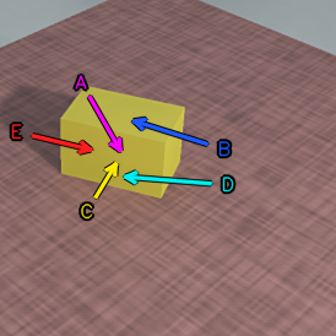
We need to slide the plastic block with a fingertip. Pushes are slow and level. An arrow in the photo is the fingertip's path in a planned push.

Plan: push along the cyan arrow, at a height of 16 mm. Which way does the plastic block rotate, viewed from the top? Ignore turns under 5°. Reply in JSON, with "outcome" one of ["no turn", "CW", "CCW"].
{"outcome": "CW"}
